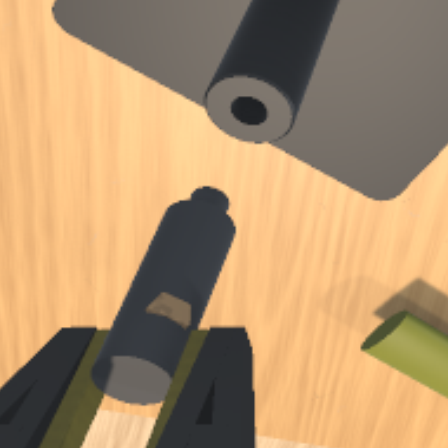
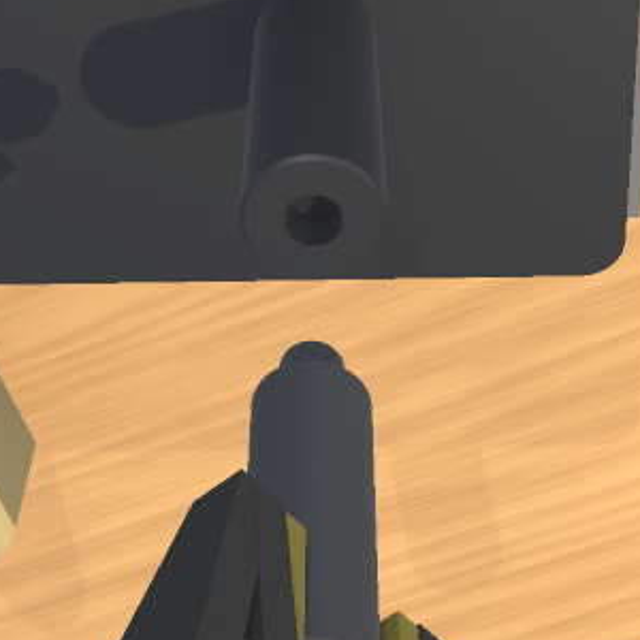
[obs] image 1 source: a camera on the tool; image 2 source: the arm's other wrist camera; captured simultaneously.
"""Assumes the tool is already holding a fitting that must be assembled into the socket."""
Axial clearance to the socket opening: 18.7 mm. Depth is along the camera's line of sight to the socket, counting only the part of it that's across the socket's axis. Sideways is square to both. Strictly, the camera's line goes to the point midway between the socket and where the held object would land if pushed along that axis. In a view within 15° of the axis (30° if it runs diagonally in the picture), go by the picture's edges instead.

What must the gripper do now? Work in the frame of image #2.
It's lined up and straight, so slide it straight in.
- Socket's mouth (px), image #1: (249,110)
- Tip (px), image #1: (210,199)
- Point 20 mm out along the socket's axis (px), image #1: (207,206)
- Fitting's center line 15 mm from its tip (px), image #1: (173,287)
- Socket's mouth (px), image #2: (313,220)
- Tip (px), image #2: (311,365)
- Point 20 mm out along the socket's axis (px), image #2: (311,377)
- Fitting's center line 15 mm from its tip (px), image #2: (310,517)
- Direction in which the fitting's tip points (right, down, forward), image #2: [0.03, -0.40, 0.92]
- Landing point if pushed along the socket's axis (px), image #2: (313,220)
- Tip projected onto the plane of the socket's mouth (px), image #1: (249,110)
